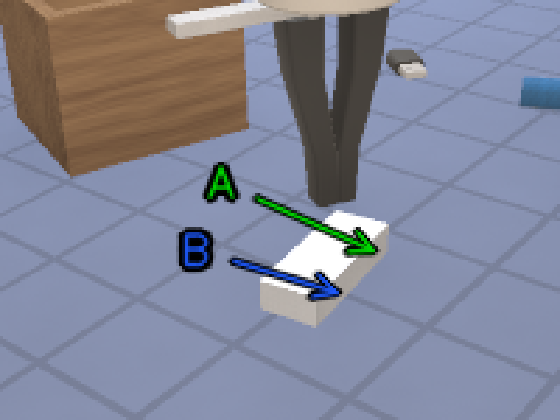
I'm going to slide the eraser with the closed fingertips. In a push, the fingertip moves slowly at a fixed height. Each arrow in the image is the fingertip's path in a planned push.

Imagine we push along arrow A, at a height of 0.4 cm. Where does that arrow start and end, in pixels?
From [257, 198] to [373, 250]

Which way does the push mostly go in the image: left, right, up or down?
right

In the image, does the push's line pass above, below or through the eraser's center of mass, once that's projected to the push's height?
Above it

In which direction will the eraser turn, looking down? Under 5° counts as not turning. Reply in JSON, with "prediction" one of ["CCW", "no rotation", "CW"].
{"prediction": "CW"}
